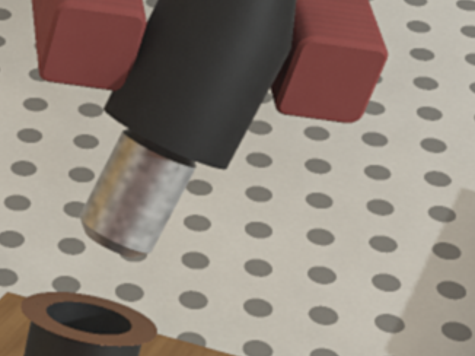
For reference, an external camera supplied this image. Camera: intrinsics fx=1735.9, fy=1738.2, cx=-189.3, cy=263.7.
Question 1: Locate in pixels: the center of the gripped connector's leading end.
(110, 243)
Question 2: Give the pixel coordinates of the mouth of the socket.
(88, 318)
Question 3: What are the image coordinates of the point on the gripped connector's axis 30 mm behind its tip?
(230, 11)
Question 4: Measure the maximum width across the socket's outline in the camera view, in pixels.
88 px
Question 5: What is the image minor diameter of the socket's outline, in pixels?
29 px
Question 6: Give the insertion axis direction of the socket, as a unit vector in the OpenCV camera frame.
[-0.14, 0.93, 0.34]
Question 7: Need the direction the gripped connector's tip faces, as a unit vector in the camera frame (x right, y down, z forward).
[-0.40, 0.87, 0.28]
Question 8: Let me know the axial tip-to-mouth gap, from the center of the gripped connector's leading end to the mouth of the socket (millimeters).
8.6 mm
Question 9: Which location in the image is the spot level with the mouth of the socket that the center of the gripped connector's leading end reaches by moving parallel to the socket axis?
(95, 311)
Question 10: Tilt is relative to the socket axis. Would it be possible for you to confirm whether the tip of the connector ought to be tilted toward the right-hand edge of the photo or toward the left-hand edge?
It ought to be tilted toward the right-hand edge.
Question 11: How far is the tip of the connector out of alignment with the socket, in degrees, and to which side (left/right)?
14.8 degrees, left
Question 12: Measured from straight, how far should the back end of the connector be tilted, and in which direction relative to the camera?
5.3°, toward the camera
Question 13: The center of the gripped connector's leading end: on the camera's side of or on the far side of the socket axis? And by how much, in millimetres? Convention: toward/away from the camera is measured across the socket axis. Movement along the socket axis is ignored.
Far side, 2.7 mm
